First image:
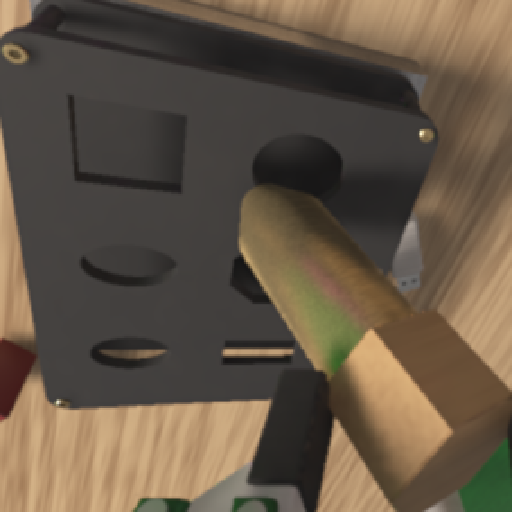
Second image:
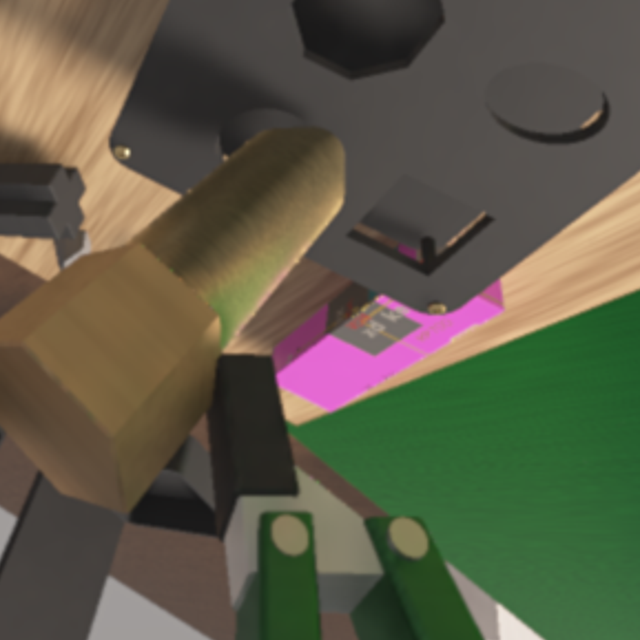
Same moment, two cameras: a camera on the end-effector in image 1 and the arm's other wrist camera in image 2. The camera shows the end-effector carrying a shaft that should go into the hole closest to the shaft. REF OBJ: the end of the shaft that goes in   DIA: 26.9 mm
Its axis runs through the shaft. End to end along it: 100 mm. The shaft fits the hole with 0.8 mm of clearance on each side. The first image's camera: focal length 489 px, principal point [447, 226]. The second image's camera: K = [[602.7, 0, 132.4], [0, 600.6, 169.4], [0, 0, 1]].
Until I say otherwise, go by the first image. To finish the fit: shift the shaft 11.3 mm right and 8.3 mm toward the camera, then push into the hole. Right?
Not yet. Tilt the shaft's back end 22° left, pivoting on its tip. Then make that move, and push it straight in.
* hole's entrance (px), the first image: [299, 173]
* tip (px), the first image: [263, 203]
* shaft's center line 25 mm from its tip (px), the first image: [298, 248]
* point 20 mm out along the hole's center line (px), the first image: [303, 211]
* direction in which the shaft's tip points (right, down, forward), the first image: [-0.61, -0.55, 0.57]
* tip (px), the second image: [317, 151]
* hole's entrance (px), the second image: [267, 153]
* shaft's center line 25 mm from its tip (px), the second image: [272, 196]
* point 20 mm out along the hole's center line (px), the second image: [258, 198]
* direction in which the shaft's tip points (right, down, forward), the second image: [0.62, -0.44, 0.65]
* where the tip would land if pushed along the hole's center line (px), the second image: [318, 142]
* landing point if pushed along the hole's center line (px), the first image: [263, 195]
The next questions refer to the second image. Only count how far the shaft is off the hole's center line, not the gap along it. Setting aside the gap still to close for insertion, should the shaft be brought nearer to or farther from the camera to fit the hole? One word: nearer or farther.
farther
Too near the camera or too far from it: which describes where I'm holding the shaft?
Too near the camera.
